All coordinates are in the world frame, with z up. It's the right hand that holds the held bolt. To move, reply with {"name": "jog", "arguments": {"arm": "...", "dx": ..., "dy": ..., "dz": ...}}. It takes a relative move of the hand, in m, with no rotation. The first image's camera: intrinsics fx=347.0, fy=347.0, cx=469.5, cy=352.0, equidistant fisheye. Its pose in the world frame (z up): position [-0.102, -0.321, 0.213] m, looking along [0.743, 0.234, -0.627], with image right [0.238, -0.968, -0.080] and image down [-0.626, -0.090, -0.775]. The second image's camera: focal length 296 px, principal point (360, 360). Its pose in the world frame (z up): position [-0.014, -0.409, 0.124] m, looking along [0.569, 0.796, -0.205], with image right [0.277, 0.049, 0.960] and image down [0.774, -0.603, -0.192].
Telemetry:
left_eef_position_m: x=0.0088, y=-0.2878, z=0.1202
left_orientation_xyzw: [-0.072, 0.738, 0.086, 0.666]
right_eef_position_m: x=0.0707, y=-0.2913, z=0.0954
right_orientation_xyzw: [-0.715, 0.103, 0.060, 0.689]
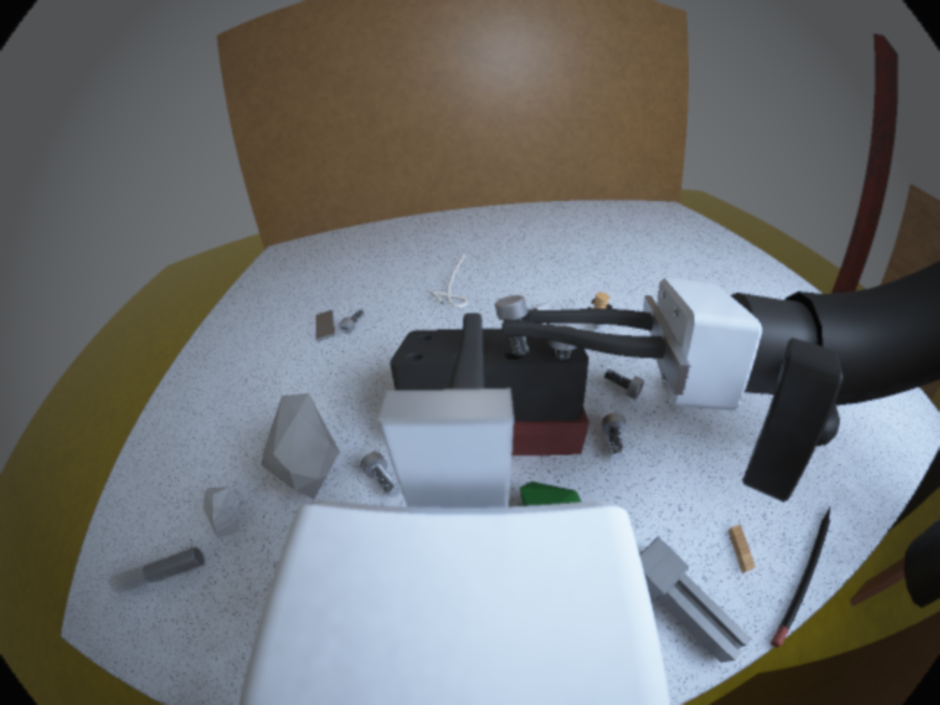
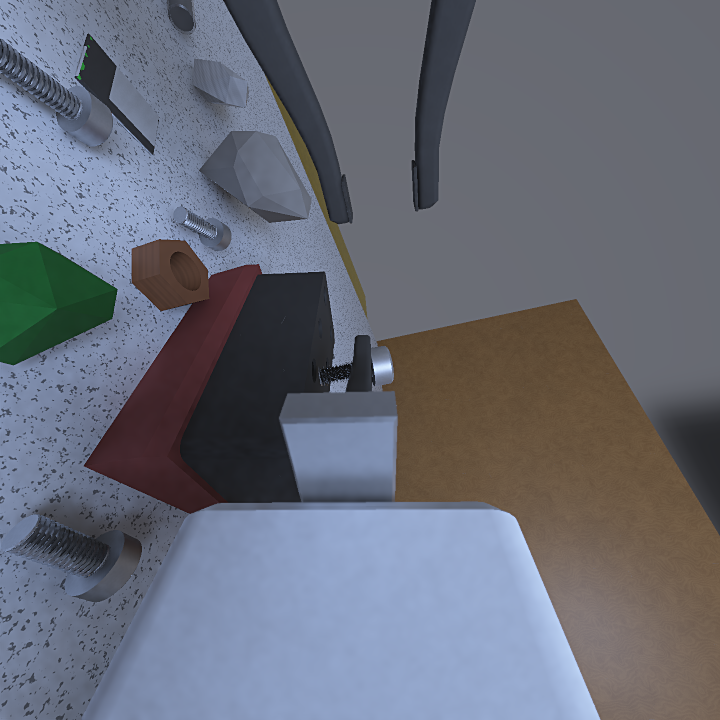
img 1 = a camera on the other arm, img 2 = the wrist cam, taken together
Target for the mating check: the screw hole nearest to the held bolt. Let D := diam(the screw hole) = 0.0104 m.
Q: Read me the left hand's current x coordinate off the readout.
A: 0.0088
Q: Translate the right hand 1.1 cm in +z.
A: {"name": "jog", "arguments": {"arm": "right", "dx": 0.0000, "dy": 0.0000, "dz": 0.0110}}
